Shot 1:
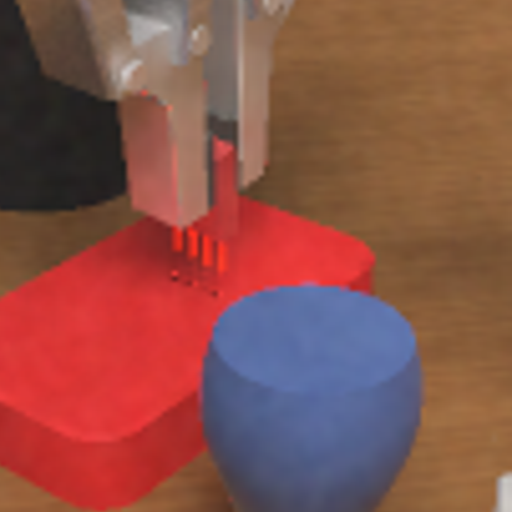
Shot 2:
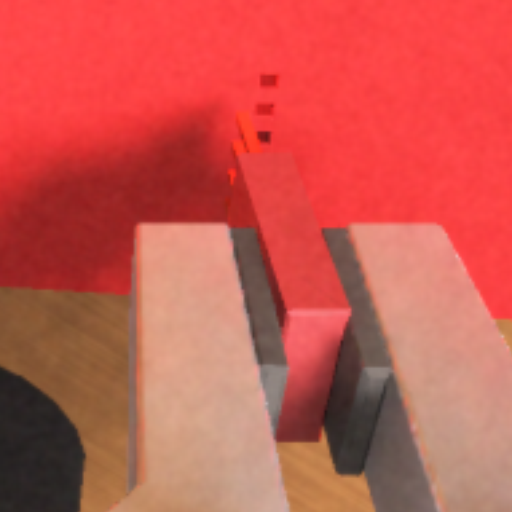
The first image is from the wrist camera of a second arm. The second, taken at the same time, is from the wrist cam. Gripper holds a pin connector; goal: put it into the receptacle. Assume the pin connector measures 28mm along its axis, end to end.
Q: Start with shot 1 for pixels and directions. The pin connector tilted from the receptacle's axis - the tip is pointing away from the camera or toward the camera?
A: away
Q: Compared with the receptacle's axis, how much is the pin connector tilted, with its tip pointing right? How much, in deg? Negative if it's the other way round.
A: 2
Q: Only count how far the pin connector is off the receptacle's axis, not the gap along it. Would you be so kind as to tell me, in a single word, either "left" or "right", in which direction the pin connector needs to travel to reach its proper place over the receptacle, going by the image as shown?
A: left
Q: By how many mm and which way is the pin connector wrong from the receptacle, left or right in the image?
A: 0.9 mm right
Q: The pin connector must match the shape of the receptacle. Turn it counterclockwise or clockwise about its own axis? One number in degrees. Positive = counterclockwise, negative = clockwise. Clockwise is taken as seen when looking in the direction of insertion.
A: 1
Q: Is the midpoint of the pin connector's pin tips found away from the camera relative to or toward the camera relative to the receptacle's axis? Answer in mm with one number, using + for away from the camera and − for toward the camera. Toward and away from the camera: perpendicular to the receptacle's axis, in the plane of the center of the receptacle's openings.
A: 2.6
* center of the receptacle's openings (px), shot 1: (196, 285)
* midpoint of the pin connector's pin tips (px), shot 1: (200, 259)
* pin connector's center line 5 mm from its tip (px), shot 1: (199, 239)
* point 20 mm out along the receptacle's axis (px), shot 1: (196, 192)
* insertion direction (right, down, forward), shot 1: [0.00, 0.82, 0.57]
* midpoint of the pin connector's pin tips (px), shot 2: (235, 159)
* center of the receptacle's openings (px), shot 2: (262, 124)
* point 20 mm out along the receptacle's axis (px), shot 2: (278, 274)
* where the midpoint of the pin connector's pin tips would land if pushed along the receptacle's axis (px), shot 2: (233, 131)
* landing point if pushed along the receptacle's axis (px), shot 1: (200, 278)
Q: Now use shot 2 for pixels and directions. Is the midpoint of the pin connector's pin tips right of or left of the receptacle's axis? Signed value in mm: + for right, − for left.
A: -2.7
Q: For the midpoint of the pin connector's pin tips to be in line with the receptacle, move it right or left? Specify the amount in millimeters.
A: 2.7 mm right
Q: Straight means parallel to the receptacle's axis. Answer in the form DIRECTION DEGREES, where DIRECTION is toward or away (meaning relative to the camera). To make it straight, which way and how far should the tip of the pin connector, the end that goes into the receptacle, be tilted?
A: toward 2
